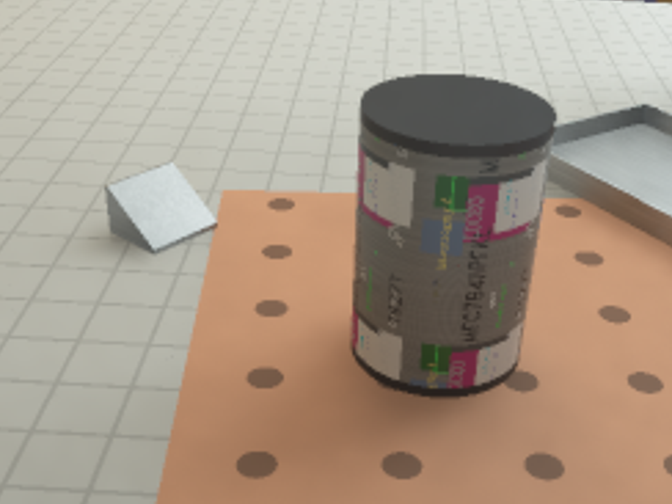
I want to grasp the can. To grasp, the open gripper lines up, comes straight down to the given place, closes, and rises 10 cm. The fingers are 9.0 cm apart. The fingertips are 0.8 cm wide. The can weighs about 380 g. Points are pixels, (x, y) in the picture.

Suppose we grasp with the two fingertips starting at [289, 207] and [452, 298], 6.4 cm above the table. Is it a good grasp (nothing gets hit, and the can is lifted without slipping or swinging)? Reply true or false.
false
